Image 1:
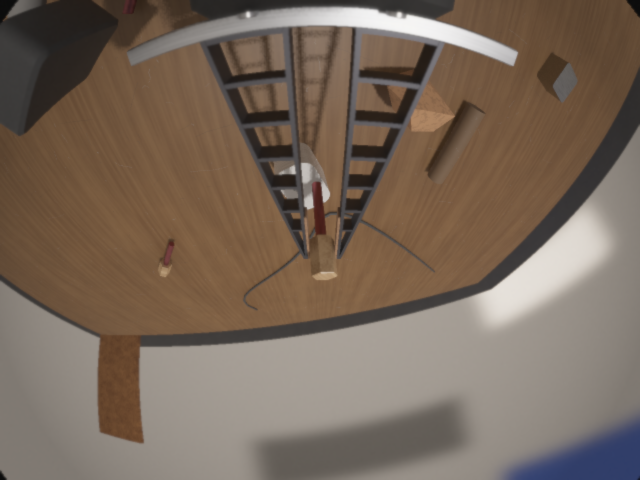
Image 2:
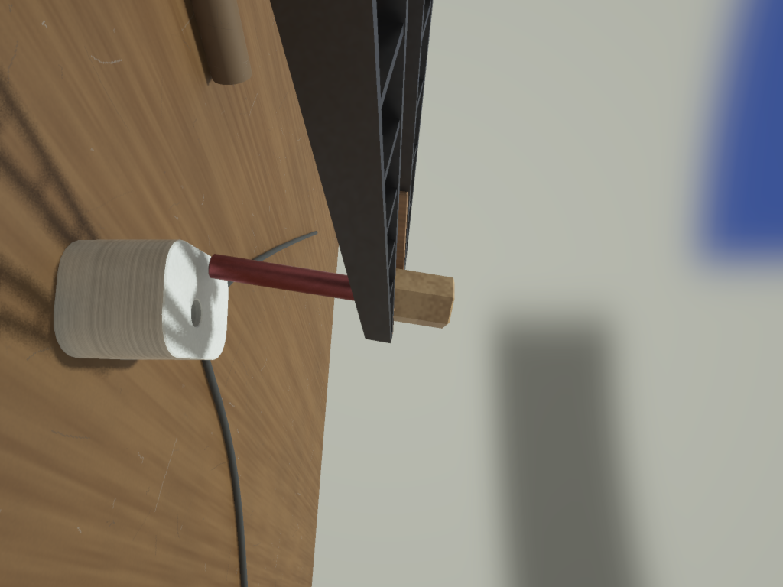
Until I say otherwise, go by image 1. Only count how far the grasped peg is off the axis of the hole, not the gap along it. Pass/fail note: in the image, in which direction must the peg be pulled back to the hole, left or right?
Left
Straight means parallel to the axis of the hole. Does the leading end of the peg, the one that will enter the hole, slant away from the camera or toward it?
toward
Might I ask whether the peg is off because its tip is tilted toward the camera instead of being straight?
Yes
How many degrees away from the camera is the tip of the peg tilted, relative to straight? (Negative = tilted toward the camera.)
-8°
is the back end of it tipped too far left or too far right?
left
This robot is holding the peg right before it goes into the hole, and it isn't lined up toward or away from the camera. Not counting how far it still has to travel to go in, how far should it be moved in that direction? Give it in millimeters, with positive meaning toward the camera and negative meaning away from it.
-3.1 mm
